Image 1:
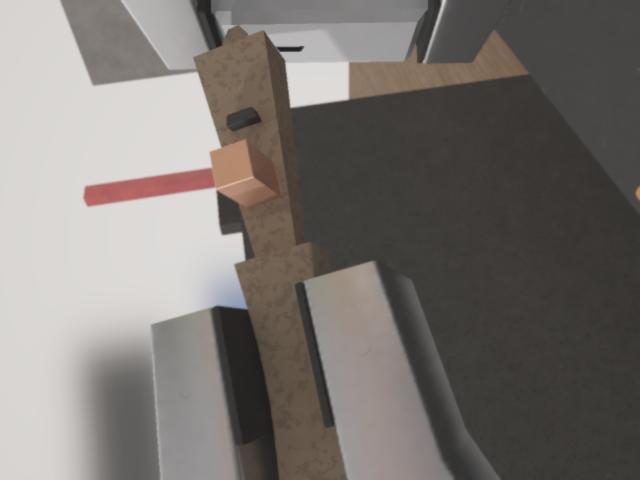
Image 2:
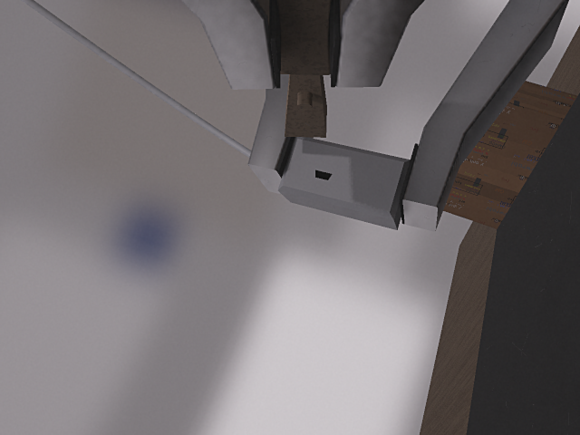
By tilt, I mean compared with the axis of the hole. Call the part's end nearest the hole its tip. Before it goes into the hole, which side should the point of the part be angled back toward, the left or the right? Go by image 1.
It should be angled back toward the right.
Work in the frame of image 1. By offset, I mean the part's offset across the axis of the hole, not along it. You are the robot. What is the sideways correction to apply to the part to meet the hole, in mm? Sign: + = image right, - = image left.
+9.2 mm
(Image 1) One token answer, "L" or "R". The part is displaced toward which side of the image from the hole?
L
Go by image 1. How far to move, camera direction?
10.6 mm away from the camera.
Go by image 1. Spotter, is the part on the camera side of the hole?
Yes
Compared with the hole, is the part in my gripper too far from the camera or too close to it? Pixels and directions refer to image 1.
It's too close to the camera.
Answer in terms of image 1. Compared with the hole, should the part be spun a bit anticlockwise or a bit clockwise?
clockwise
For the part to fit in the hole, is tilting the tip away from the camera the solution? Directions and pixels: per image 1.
No
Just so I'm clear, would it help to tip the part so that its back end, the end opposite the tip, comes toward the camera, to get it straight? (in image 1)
No
